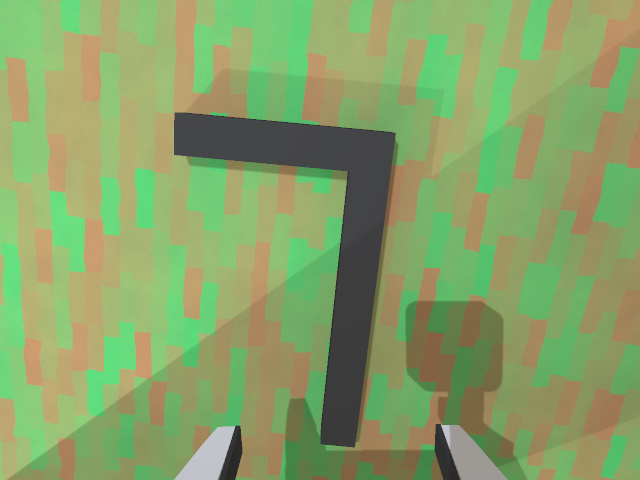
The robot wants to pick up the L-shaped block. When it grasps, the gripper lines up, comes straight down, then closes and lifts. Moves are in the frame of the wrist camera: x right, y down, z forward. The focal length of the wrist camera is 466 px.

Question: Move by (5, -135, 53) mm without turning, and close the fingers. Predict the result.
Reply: The fingers miss it, and close on air.
